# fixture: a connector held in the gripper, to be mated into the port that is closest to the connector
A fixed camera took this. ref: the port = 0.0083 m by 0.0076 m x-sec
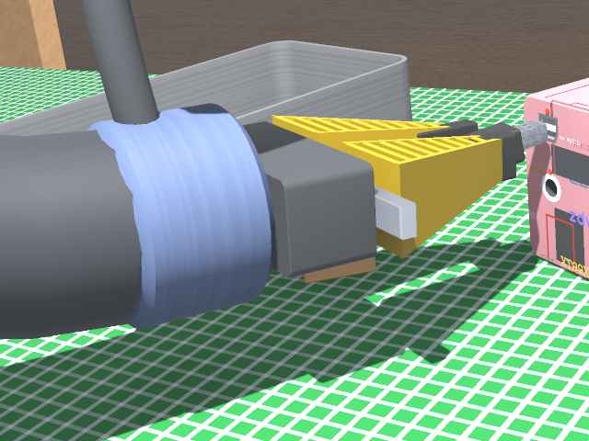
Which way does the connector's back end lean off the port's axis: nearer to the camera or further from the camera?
further
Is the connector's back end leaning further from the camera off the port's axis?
yes
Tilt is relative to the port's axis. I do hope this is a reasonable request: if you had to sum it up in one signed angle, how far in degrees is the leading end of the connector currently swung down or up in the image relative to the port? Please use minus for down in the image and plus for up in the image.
+4°
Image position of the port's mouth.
(548, 128)
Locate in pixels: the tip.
(541, 130)
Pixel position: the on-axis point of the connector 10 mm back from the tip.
(518, 139)
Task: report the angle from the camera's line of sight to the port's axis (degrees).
53°
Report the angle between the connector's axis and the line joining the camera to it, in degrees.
63°
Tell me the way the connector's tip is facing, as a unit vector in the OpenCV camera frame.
[0.91, -0.34, 0.24]
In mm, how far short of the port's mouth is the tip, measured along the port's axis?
3.1 mm
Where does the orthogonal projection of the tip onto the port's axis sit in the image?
(541, 130)
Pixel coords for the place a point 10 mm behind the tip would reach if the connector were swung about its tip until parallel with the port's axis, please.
(520, 136)
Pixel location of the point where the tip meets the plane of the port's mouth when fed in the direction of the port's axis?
(548, 128)
